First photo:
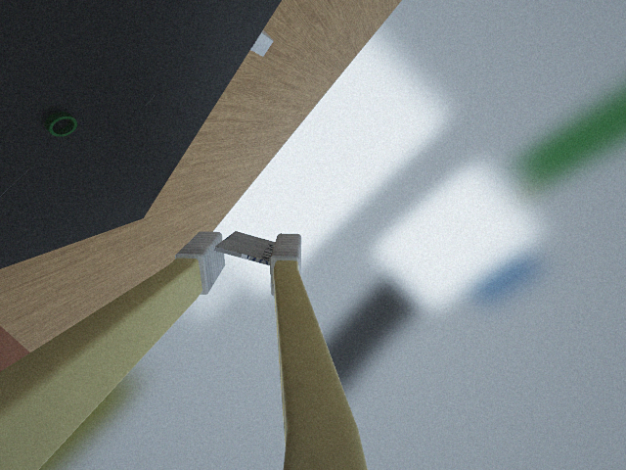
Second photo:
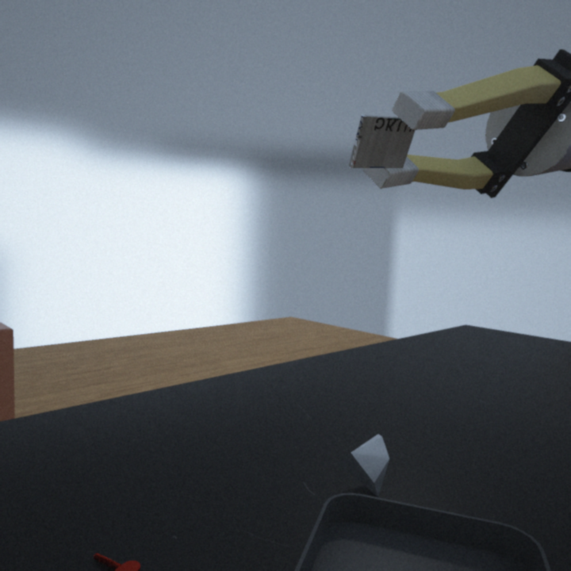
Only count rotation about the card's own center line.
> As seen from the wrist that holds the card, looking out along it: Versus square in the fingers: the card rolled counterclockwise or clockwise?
clockwise

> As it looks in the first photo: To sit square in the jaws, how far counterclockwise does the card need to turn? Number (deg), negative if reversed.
15.2

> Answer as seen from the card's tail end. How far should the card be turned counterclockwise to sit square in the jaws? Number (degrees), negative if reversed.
15.2

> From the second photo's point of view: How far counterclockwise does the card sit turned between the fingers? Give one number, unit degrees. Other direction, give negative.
15.2
